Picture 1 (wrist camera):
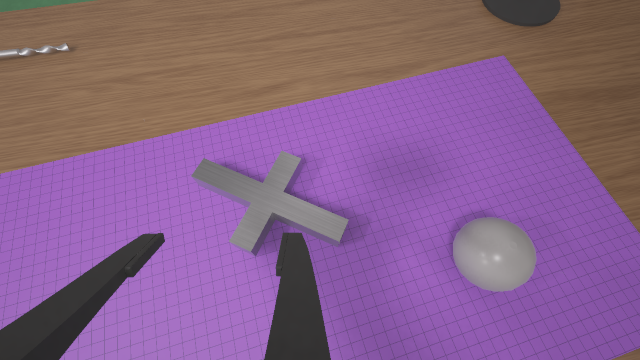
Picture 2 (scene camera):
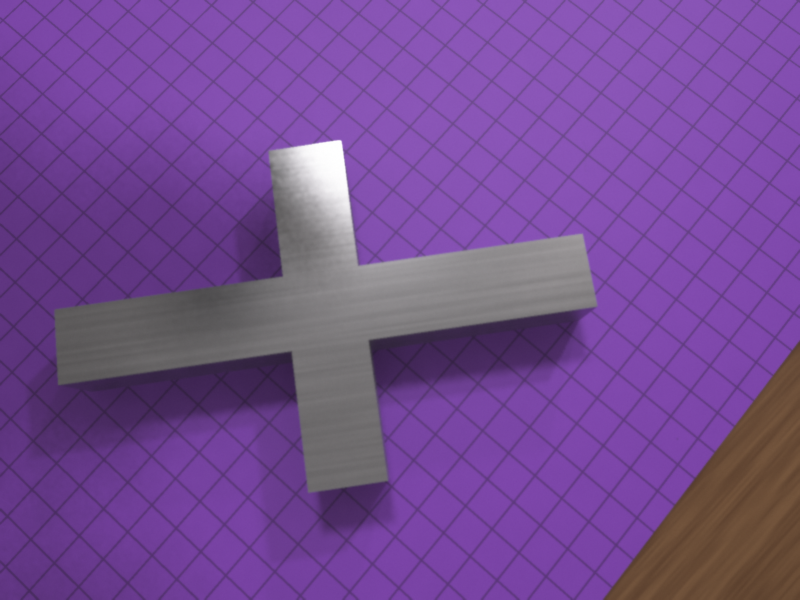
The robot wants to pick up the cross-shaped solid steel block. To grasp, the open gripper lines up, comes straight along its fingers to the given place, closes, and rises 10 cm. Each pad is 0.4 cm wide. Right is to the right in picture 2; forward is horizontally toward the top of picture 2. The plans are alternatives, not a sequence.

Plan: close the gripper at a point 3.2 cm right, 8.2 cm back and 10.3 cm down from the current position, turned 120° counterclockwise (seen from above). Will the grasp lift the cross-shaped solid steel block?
No

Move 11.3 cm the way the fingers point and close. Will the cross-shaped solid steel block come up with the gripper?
No.

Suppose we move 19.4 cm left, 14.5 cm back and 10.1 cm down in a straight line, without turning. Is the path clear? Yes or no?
No

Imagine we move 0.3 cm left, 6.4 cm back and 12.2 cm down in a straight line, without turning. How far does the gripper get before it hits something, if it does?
About 10.7 cm

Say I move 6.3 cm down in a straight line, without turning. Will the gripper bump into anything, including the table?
No.
